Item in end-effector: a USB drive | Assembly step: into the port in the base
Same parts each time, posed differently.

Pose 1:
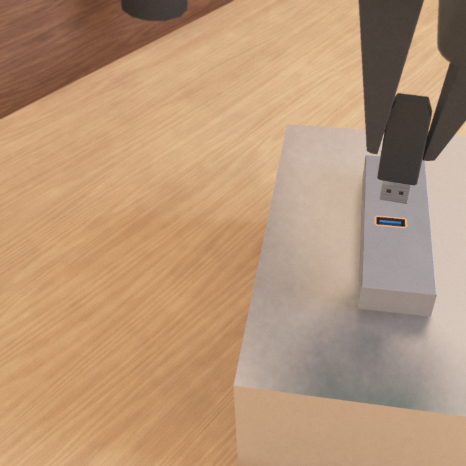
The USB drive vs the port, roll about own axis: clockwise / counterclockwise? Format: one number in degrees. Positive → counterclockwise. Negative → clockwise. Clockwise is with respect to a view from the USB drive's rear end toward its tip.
-7.7

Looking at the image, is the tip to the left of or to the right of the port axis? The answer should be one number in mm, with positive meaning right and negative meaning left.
-1

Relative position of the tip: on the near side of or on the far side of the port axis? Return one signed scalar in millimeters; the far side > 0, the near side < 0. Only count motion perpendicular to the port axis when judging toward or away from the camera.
3

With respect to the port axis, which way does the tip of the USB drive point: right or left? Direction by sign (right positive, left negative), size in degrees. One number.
0.0

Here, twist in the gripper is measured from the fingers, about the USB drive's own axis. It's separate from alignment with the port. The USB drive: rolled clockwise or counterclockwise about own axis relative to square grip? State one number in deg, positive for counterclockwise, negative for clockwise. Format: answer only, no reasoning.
-9.9

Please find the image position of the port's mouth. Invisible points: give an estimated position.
(390, 221)

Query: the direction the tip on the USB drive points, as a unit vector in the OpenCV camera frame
[0.03, 0.74, 0.68]

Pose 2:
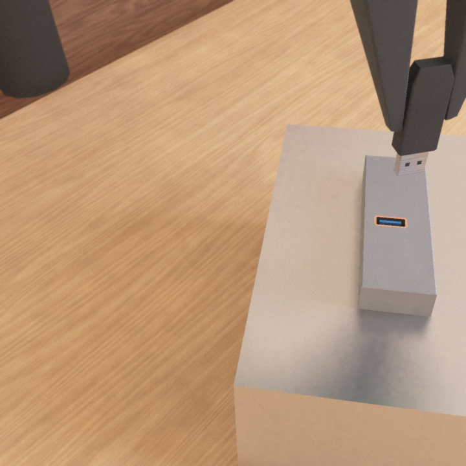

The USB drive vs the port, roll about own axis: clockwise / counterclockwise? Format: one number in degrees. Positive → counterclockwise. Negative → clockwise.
22.9

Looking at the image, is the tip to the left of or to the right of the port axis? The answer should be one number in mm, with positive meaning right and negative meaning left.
3

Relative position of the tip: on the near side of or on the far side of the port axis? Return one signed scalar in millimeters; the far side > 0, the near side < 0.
2

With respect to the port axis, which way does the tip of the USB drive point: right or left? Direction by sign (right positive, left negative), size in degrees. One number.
-0.9

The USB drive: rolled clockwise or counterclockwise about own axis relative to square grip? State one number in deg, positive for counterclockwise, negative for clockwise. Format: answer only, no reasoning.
-0.2

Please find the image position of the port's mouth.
(390, 221)

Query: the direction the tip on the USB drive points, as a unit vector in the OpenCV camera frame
[0.02, 0.73, 0.68]

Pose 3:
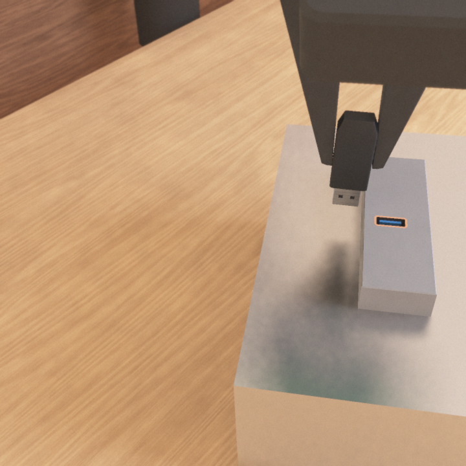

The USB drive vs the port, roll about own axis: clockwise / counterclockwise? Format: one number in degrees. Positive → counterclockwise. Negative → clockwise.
0.0

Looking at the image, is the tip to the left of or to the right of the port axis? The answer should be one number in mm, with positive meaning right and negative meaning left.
-21

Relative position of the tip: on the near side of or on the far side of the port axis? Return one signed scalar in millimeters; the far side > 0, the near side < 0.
8

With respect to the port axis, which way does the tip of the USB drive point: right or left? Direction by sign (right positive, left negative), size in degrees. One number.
-2.2

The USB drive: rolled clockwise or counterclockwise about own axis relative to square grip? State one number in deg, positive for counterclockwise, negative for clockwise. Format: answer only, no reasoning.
-0.1

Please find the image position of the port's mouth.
(390, 221)

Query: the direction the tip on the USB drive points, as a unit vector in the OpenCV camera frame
[0.02, 0.66, 0.75]

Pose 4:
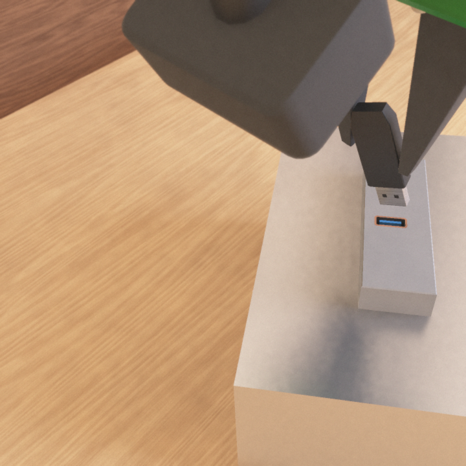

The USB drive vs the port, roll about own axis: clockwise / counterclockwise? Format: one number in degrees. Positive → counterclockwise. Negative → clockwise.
-19.9

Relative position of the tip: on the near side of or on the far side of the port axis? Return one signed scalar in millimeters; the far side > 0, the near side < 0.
-3

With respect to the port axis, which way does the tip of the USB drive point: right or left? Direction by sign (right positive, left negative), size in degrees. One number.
18.3

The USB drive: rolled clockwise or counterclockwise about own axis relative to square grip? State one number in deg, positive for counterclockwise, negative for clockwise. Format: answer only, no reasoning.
16.1

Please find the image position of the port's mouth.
(390, 221)

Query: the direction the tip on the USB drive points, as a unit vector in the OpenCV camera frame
[0.36, 0.70, 0.62]
